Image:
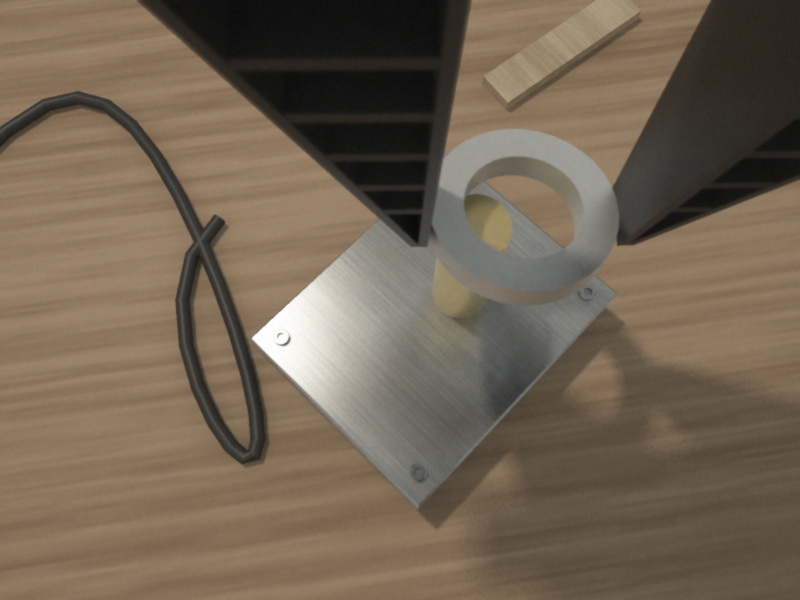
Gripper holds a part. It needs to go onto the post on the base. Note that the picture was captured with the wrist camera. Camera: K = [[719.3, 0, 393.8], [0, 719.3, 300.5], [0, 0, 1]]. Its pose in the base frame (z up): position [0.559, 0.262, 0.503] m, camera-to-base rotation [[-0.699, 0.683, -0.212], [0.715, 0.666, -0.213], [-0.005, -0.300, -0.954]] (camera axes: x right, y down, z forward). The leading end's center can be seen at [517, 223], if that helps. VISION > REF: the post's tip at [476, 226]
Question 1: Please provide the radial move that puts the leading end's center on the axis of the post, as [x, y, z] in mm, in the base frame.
[3.4, -6.0, 0.0]
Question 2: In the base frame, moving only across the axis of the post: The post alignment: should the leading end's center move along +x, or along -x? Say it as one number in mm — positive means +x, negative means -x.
3.4
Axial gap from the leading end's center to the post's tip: 5.4 mm
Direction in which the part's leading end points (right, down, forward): [-0.04, 0.43, 0.90]
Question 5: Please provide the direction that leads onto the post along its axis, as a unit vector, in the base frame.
[0.00, 0.00, -1.00]
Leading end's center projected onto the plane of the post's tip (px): [512, 234]
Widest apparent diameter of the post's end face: 71 px
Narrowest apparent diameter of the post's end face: 64 px
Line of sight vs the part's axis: 34°
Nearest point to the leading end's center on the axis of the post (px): [480, 214]
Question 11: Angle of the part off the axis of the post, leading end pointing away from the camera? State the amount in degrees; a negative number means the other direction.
-9
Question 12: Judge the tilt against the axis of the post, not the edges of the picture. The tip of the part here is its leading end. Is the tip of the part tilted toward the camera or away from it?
toward
